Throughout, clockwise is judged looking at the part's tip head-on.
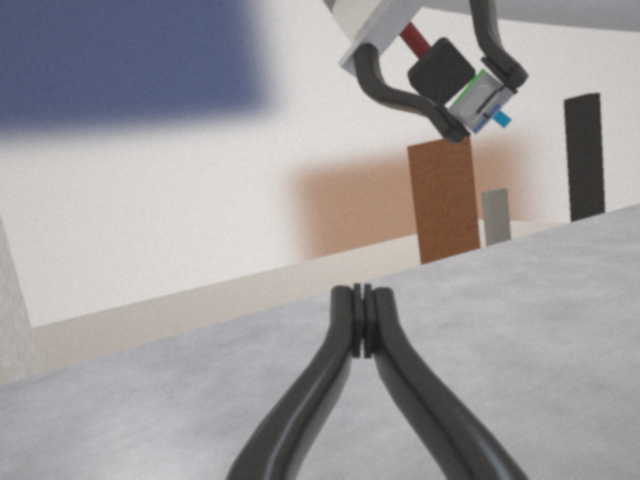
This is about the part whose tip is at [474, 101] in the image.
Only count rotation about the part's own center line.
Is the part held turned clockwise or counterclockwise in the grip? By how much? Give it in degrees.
Counterclockwise, 6°
